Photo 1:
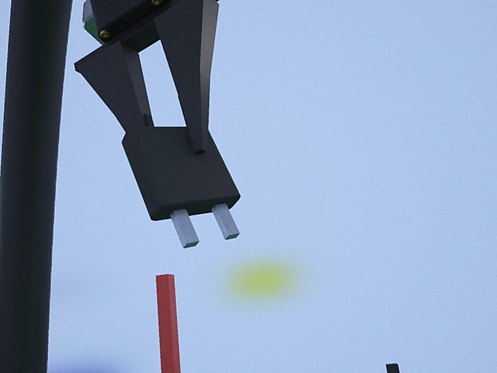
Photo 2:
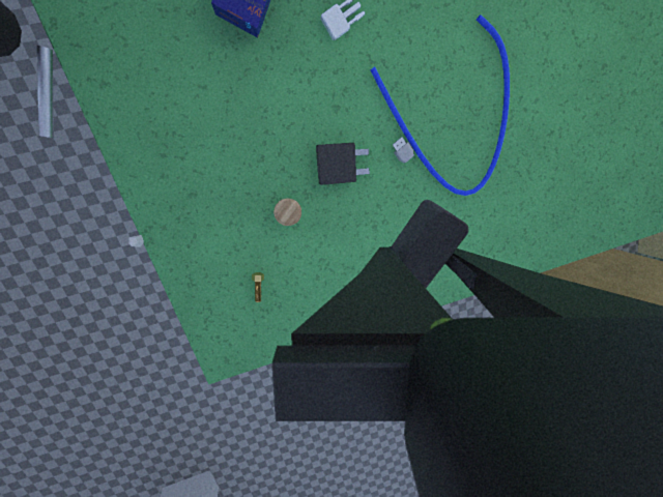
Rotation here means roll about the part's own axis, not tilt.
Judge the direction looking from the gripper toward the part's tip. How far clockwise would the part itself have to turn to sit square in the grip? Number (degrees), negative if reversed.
-31
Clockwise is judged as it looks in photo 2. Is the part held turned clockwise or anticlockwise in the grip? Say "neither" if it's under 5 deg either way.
clockwise
